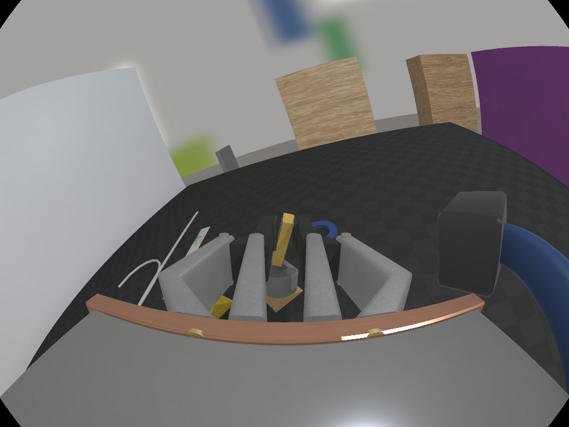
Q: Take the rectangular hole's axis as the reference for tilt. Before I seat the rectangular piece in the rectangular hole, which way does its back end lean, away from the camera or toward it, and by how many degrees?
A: Toward the camera, by 16 degrees.
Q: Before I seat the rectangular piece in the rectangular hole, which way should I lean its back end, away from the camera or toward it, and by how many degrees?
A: Away from the camera, by 16 degrees.
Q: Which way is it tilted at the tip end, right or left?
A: left
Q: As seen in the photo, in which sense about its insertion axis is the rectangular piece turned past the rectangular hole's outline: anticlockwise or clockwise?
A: clockwise
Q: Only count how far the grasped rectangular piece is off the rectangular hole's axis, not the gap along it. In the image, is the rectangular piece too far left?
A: Yes
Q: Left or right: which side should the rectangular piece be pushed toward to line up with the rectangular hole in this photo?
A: right
